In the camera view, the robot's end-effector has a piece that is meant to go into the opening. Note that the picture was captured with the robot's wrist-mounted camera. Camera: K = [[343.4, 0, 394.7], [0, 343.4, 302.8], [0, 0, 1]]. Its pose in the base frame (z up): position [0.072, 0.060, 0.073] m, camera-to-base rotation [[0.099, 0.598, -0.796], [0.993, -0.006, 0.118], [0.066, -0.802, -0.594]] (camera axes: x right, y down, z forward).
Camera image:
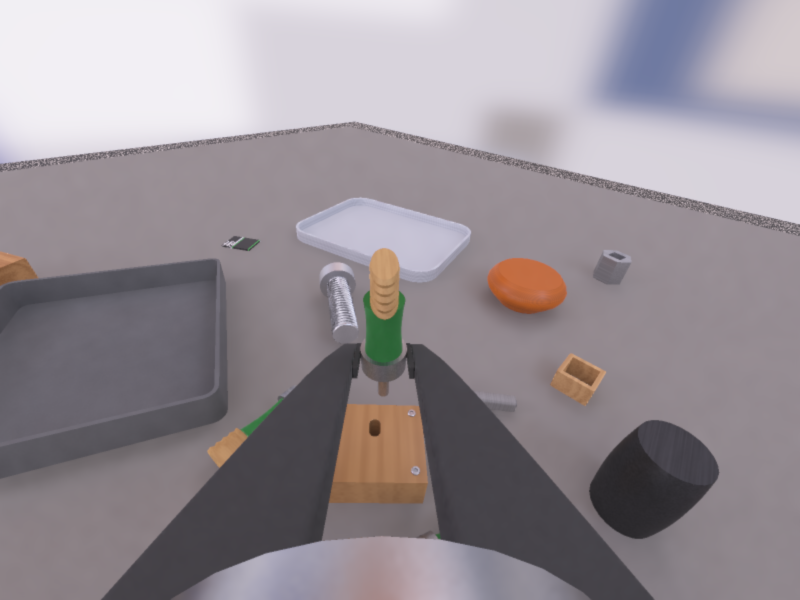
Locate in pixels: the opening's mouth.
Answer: [374, 427]
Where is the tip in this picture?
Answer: [383, 389]
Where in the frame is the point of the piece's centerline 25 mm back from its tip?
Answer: [383, 352]
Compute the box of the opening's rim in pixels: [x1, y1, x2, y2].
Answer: [368, 419, 380, 436]
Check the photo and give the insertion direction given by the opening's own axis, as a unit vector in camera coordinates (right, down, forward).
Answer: [-0.07, 0.80, 0.59]
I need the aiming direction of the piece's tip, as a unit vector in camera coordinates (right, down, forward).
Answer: [-0.03, 0.80, 0.60]
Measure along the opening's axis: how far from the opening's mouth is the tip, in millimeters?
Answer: 28.5 mm
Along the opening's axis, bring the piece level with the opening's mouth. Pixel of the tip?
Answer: [380, 423]
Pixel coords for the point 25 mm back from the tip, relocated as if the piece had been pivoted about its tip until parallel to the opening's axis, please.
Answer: [385, 352]
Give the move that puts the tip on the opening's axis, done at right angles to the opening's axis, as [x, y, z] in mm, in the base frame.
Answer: [2.3, -3.4, 0.0]
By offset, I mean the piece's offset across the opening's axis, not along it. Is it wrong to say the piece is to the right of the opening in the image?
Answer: No
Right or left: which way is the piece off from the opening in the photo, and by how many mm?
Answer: Right, 3.1 mm
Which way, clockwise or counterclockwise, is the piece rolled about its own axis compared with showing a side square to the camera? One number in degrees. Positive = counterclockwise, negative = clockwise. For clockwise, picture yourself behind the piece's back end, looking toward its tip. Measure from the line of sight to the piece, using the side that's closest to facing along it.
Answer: 1
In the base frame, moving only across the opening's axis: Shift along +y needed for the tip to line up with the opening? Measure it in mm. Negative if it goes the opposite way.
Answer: -3.4
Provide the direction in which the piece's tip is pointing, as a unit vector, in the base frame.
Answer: [0.00, 0.04, -1.00]
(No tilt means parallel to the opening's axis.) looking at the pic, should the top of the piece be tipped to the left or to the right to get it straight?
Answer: right
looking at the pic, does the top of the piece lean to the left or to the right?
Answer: left
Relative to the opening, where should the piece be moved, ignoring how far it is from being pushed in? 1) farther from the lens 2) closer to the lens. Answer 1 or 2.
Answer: 2
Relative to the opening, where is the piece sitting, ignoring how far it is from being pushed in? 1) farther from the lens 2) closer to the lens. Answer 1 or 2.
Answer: 1
